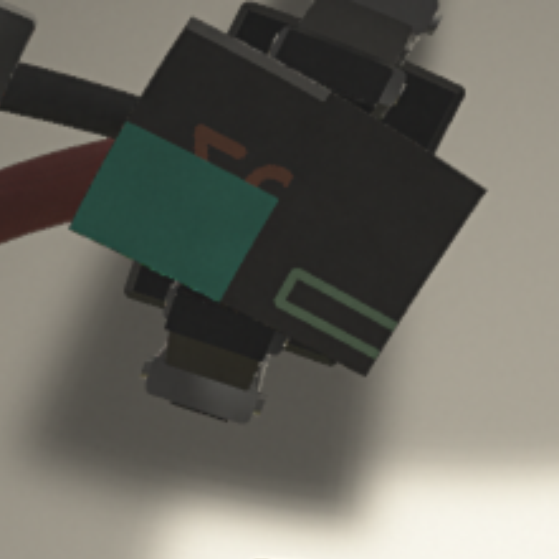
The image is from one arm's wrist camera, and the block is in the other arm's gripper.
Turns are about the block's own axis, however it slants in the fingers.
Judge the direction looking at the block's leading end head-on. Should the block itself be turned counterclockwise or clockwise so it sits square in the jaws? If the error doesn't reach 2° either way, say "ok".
counterclockwise
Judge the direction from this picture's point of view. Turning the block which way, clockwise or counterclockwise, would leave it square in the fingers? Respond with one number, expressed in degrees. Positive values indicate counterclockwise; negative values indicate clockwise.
+9
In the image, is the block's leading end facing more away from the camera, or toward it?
toward
